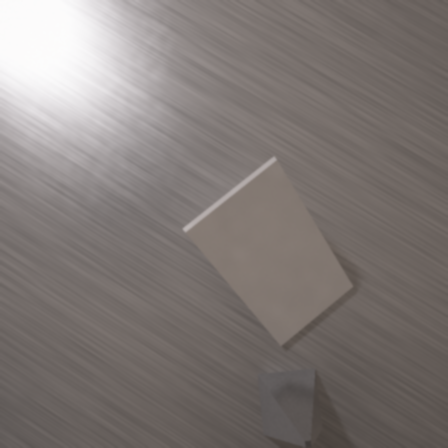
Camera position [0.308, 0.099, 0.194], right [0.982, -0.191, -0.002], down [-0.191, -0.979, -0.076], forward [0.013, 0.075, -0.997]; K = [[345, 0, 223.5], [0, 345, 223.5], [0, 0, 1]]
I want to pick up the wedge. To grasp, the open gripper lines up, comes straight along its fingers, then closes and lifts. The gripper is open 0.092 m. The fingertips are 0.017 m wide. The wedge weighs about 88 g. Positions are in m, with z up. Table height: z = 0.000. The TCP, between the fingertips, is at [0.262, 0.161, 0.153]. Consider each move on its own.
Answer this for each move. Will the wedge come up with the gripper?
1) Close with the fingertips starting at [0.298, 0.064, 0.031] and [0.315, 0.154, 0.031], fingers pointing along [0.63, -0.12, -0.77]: No
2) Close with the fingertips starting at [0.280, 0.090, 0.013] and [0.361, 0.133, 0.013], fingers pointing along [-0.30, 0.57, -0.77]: Yes
